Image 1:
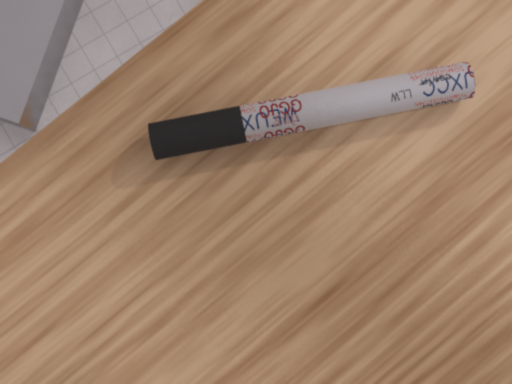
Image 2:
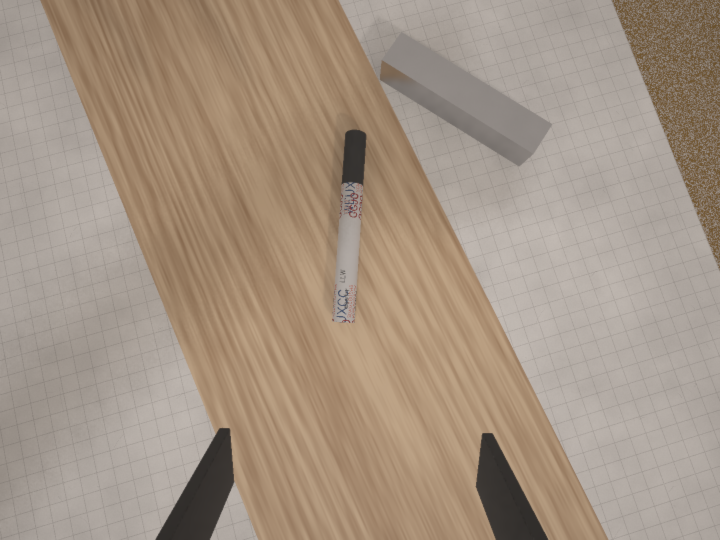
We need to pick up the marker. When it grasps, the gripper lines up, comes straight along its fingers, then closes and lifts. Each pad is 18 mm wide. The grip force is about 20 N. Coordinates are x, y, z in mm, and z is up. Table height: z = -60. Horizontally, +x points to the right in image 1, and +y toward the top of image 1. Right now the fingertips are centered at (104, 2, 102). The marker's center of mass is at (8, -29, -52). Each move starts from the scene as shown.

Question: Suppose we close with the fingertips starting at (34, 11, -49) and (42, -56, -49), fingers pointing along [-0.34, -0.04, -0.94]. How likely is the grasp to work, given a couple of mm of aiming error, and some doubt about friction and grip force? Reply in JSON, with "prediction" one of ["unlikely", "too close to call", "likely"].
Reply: {"prediction": "too close to call"}

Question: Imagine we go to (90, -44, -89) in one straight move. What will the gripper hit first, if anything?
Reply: The table

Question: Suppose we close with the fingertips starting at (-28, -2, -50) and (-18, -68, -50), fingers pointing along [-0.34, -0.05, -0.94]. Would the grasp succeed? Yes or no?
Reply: Yes

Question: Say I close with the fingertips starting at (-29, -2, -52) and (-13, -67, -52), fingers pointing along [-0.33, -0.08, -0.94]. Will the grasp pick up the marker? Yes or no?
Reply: Yes

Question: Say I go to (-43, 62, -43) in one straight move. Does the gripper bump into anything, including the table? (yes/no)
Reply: no

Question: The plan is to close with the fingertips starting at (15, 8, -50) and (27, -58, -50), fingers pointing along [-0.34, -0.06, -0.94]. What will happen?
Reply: It's held firmly, and lifts cleanly.

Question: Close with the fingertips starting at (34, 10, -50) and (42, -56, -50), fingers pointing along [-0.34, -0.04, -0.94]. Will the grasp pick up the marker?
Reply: Yes.

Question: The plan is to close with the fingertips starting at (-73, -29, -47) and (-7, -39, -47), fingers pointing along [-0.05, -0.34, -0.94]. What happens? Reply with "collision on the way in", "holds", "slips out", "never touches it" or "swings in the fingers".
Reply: collision on the way in

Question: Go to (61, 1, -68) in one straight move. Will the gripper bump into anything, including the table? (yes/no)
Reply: yes

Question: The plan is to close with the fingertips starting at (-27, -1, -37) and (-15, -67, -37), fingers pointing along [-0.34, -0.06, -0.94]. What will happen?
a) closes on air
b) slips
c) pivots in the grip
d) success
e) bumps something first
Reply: a
